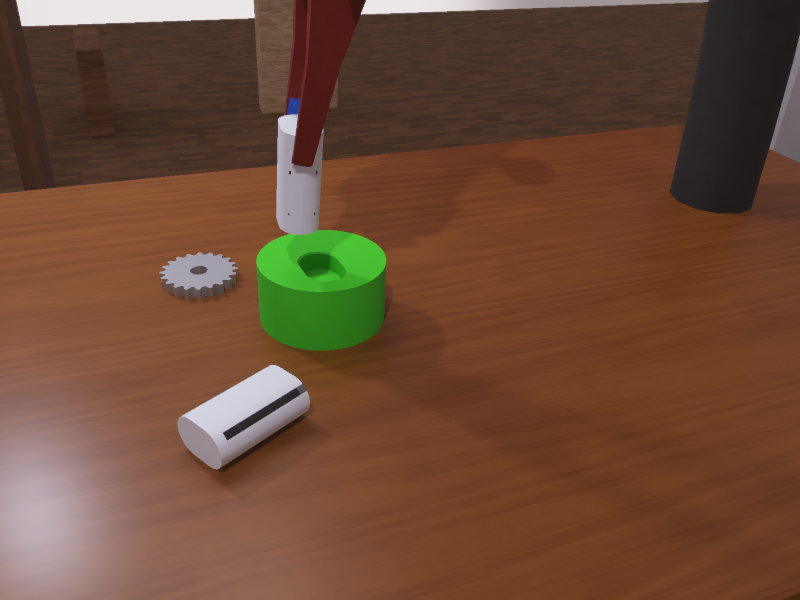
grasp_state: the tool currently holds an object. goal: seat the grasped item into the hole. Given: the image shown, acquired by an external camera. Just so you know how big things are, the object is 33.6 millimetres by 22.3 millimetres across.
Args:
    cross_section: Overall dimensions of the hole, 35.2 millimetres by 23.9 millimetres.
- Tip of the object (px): (297, 221)
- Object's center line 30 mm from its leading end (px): (299, 171)
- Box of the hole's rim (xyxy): [298, 252, 346, 280]
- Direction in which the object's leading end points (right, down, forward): [-0.10, 0.84, 0.53]
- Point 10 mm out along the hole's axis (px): (322, 251)
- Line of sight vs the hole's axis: 61°
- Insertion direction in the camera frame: [-0.04, 0.85, 0.52]
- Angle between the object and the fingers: 9°
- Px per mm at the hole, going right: 1.7

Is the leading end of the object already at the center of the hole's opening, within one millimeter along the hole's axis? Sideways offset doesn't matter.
No
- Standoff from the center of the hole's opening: 31 mm
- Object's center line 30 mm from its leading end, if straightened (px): (295, 171)
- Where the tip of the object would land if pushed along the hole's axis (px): (298, 268)

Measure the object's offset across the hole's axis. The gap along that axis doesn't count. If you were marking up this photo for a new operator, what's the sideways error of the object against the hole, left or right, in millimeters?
Left, 14 mm

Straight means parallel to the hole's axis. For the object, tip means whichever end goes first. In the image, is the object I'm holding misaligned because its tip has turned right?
No

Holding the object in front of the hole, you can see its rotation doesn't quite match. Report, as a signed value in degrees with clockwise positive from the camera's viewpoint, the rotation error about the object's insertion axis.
+11 degrees

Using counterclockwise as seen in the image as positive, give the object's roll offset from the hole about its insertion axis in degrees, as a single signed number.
-11

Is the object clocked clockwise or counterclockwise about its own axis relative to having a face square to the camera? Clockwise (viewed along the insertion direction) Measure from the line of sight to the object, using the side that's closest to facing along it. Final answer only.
Counterclockwise

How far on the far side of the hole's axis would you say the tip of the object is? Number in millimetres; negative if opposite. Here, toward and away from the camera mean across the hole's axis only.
-2

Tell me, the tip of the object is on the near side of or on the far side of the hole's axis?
Near side
